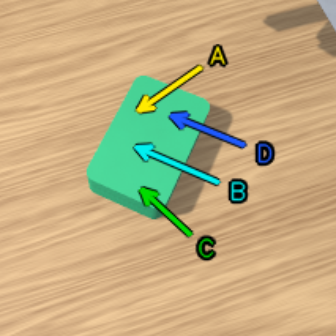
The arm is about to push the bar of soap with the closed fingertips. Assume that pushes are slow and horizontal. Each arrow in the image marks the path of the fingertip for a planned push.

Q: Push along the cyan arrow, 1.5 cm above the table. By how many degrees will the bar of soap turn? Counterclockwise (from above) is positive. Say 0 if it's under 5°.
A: -21
